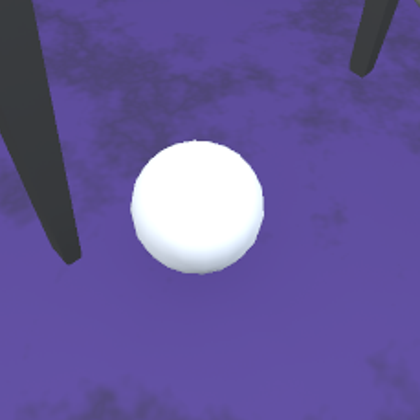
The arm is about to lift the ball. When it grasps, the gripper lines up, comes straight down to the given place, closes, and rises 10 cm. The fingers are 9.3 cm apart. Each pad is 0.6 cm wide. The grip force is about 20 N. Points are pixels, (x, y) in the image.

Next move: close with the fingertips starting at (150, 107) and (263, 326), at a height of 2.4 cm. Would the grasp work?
Yes.
